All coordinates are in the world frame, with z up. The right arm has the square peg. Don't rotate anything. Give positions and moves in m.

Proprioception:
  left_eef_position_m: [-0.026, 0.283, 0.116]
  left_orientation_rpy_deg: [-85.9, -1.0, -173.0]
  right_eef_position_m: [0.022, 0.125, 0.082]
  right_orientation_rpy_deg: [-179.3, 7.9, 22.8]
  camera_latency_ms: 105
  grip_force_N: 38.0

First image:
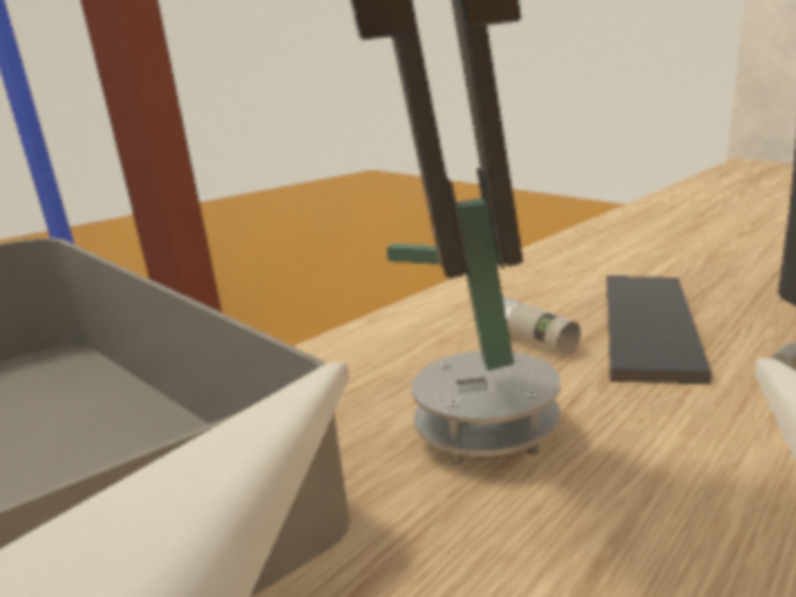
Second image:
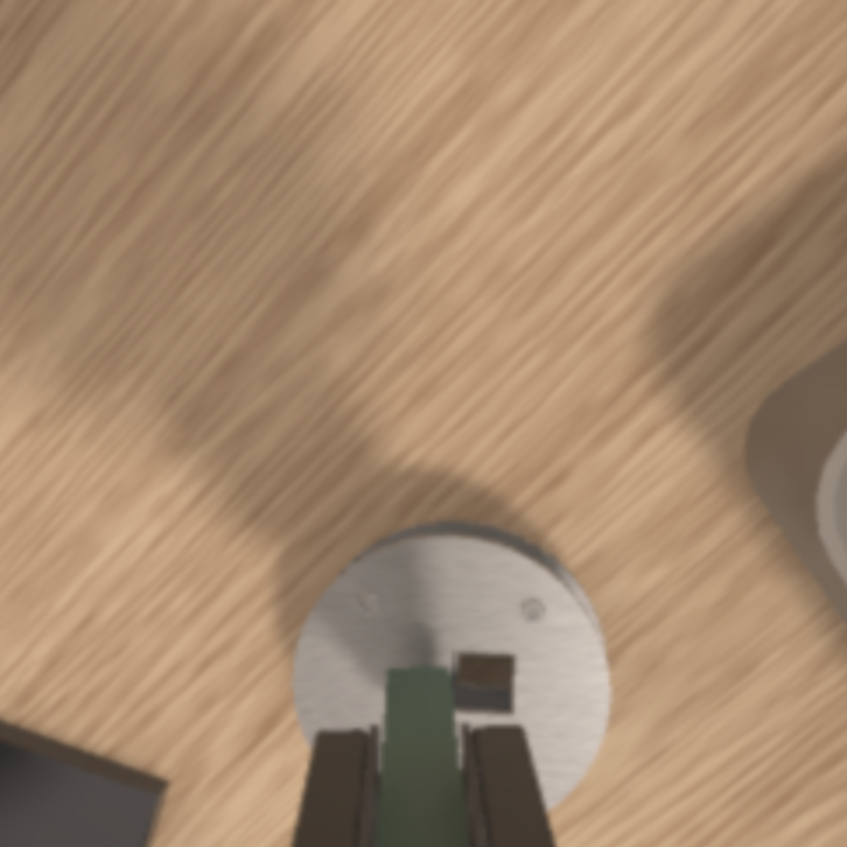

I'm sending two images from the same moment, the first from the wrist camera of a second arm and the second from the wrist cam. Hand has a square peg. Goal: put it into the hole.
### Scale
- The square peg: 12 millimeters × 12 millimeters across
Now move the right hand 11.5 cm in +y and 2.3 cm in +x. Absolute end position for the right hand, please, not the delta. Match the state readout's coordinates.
[0.045, 0.240, 0.082]
